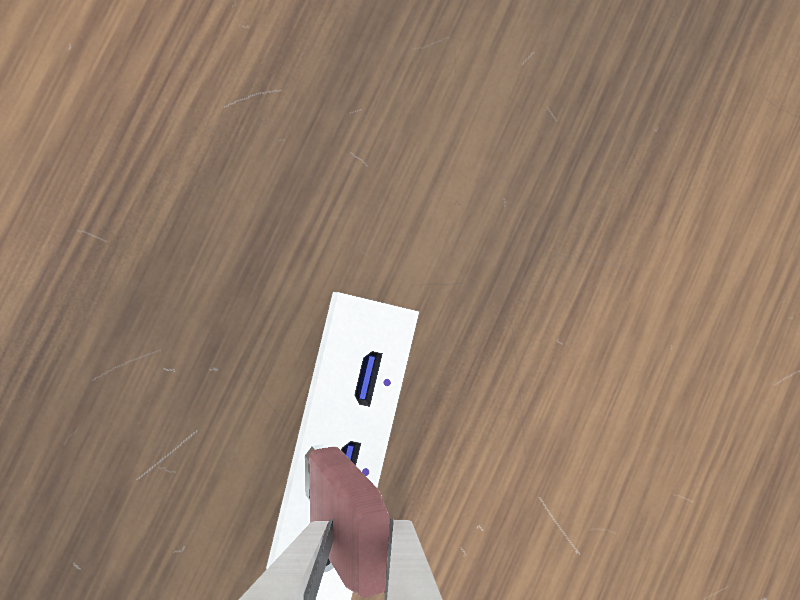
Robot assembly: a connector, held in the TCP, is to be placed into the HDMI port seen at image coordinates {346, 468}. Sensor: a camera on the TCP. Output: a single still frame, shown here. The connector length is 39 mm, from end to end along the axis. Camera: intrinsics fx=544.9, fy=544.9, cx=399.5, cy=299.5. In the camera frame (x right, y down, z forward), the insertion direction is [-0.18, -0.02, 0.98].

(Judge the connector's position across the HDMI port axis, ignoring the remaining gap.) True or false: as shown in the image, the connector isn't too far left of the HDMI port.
False
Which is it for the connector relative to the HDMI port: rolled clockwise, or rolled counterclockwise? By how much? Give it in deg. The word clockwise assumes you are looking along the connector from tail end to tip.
15 deg counterclockwise
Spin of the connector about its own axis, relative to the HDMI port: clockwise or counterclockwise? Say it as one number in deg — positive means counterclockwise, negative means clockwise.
15
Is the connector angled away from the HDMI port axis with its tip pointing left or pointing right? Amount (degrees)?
14 deg left
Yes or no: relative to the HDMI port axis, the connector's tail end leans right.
yes
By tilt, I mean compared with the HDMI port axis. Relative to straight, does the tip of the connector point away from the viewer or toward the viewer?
toward
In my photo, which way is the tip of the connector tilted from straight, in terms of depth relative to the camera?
Toward the camera
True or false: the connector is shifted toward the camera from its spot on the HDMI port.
True
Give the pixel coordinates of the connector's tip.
(313, 473)
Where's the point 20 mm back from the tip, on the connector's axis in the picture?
(340, 509)
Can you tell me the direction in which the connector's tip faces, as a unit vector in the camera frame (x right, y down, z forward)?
[-0.42, -0.09, 0.90]
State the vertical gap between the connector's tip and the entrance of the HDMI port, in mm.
6.3
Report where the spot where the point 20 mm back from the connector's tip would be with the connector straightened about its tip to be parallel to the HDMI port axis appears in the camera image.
(315, 504)
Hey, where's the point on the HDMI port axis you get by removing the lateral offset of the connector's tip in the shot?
(348, 476)
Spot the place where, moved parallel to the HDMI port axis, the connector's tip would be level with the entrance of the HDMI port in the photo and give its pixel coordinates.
(313, 464)
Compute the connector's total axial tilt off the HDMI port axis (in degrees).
16
